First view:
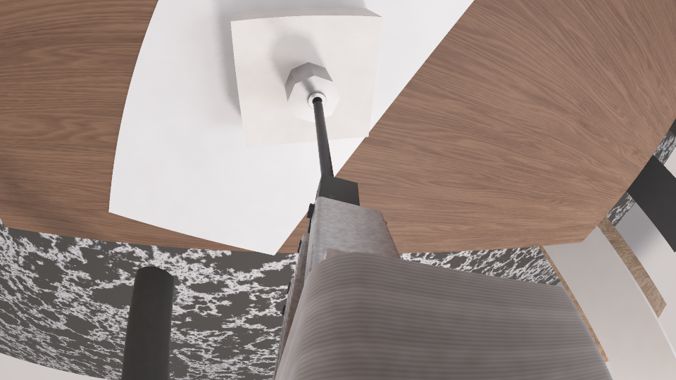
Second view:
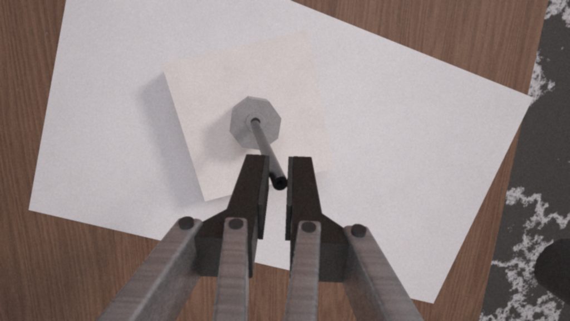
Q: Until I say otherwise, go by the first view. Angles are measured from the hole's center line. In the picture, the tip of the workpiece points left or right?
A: right

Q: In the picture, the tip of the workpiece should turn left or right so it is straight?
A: left

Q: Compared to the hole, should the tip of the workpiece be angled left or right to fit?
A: Left.
